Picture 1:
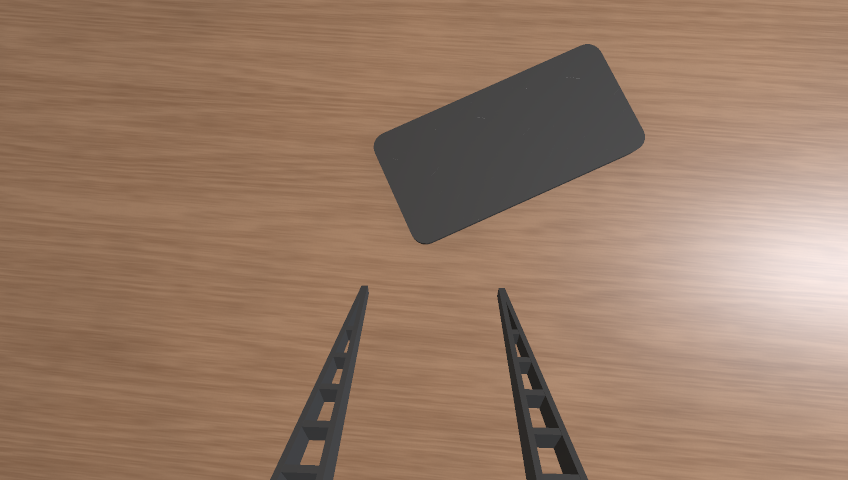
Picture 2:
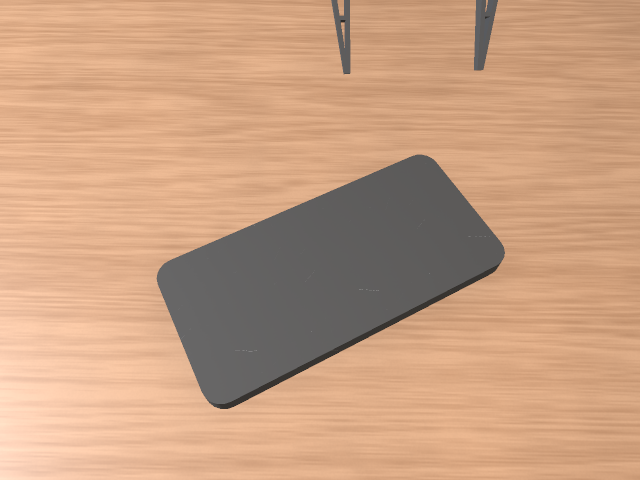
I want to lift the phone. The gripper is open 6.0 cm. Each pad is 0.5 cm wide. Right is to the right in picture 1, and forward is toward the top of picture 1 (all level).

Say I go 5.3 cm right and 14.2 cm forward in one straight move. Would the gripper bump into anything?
No.
